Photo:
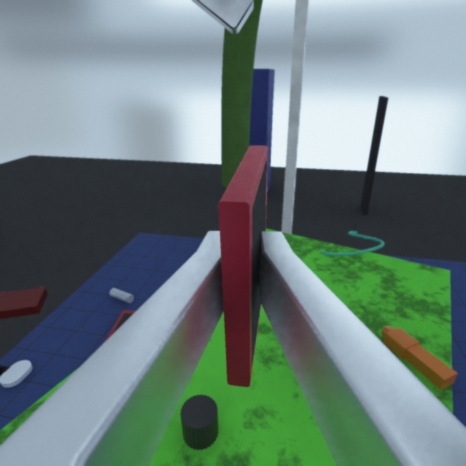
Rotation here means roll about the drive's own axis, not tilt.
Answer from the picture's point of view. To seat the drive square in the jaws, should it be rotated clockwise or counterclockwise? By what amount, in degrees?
1 degree clockwise
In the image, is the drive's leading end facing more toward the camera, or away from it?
away
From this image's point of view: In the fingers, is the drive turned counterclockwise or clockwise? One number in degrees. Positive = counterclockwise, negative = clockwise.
1
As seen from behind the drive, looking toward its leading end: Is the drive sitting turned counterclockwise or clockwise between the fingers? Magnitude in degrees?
1 degree counterclockwise
